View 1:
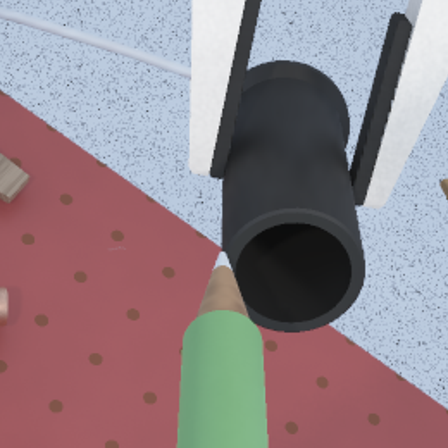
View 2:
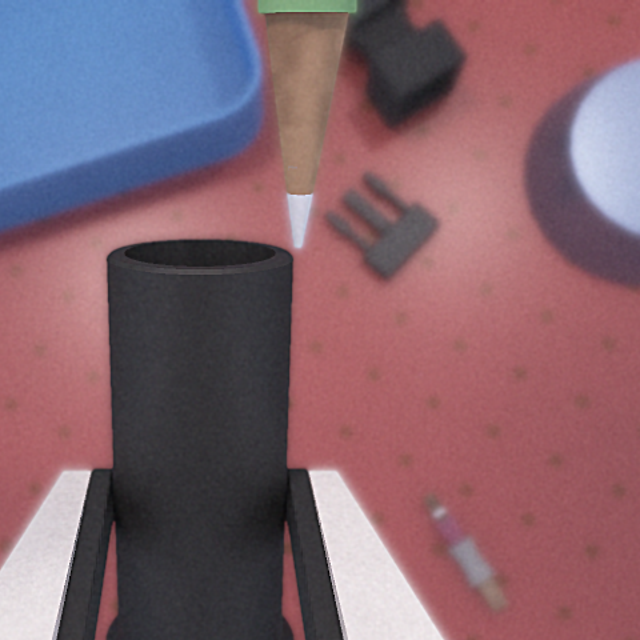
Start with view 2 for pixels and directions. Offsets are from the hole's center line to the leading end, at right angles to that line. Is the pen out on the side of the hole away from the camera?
No
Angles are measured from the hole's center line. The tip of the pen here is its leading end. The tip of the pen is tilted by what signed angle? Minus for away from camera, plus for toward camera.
-3°
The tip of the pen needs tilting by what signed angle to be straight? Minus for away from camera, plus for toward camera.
+3°
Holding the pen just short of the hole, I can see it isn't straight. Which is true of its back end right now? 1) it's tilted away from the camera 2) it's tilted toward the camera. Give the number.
2
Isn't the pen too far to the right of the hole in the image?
Yes
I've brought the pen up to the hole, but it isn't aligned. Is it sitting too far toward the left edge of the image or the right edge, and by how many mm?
The right edge, 9.8 mm
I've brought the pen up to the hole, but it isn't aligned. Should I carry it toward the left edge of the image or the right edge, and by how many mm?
The left edge, 9.8 mm
